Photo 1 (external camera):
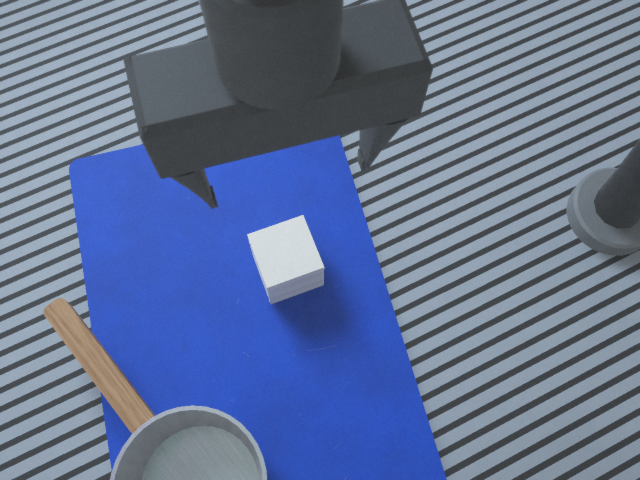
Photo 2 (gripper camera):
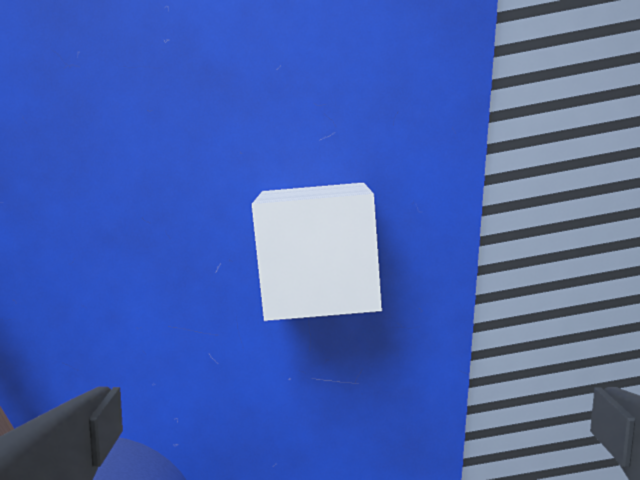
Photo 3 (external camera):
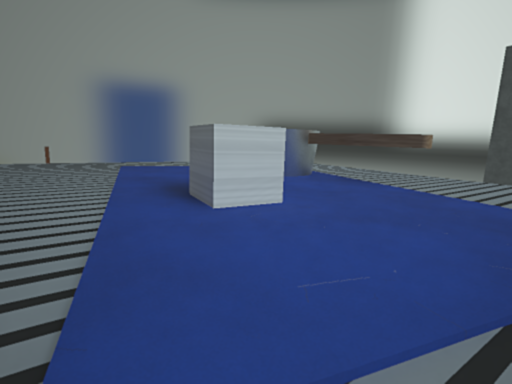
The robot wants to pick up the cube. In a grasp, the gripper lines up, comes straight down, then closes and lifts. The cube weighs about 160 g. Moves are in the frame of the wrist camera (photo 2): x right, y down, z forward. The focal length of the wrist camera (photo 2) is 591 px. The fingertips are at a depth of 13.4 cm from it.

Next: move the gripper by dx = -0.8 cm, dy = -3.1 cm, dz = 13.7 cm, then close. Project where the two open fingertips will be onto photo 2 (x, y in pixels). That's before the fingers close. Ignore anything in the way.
(205, 255) and (437, 255)

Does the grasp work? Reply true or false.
false

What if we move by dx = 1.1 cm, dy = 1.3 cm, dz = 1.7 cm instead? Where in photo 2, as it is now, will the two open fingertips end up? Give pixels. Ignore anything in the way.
(187, 439) and (603, 440)

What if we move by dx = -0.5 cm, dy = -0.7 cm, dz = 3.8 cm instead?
(149, 346) and (515, 346)
